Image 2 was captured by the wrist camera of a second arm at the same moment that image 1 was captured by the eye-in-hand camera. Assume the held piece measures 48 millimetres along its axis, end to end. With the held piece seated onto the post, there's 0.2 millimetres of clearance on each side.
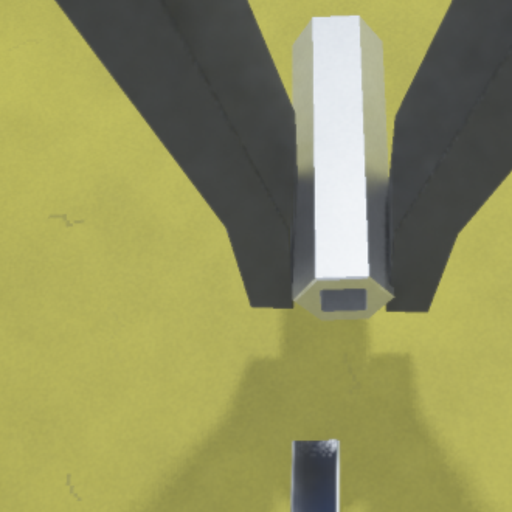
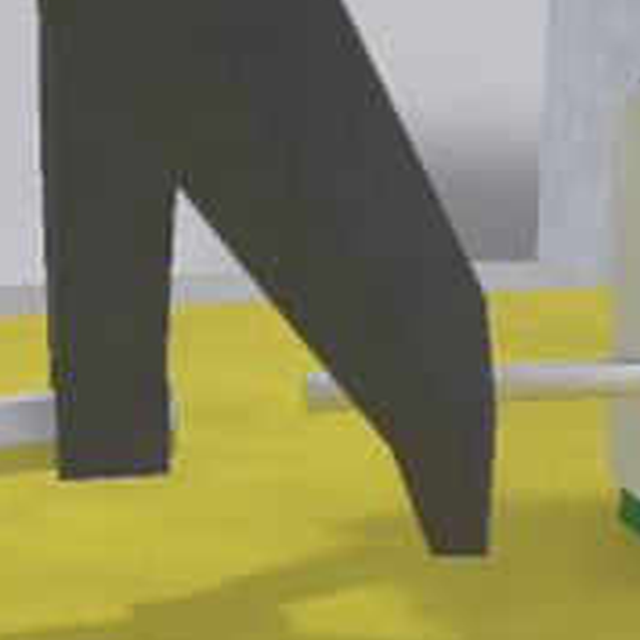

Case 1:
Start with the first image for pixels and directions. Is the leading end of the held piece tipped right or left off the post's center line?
right
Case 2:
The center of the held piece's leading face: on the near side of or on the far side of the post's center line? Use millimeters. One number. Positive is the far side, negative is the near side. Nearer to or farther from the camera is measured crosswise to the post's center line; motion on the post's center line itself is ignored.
3.2
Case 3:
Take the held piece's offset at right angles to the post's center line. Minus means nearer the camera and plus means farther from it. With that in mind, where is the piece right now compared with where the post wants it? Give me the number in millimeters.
+3.2 mm
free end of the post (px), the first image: (317, 448)
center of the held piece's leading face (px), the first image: (343, 300)
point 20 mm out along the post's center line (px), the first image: (319, 314)
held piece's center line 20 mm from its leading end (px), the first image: (340, 185)
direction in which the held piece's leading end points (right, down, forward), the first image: [0.02, 0.89, -0.45]
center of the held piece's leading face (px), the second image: (171, 416)
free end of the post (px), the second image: (304, 393)
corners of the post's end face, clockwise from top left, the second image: (300, 373), (308, 380), (308, 414), (300, 406)
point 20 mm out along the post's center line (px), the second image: (195, 400)
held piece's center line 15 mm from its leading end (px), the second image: (89, 425)
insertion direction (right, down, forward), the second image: [0.92, -0.09, 0.38]
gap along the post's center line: 24.0 mm
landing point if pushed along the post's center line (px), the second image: (300, 408)
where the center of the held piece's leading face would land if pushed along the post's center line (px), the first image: (342, 456)
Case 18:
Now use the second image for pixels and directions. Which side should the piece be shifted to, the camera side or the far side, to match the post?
The camera side, 3.9 mm.
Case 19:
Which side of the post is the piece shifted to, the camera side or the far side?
The far side, 3.9 mm.
